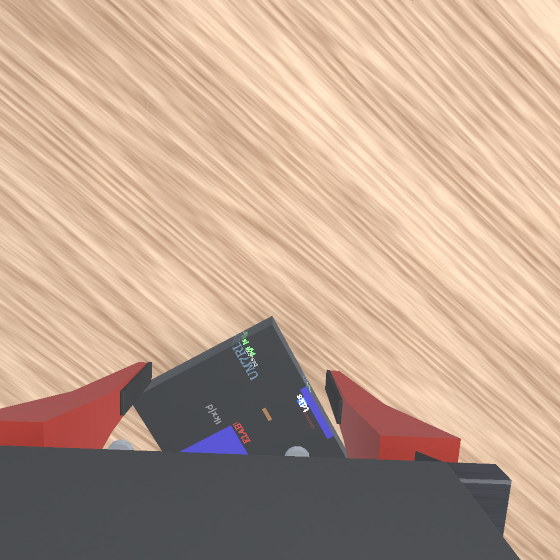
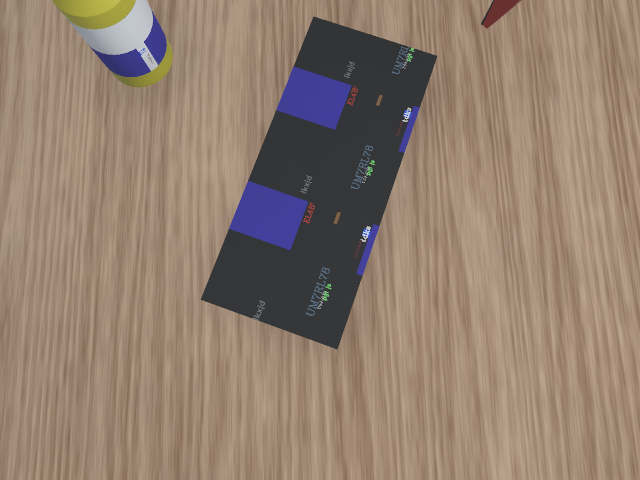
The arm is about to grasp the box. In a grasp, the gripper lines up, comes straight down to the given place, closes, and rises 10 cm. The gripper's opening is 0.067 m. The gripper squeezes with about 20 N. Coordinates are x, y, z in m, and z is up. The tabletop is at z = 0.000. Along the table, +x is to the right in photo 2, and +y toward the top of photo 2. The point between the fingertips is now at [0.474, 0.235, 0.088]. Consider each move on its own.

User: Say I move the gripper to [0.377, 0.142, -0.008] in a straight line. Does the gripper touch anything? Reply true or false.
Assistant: true

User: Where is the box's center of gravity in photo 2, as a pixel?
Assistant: [324, 176]

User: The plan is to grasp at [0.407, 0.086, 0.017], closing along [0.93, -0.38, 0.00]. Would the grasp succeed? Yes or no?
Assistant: No
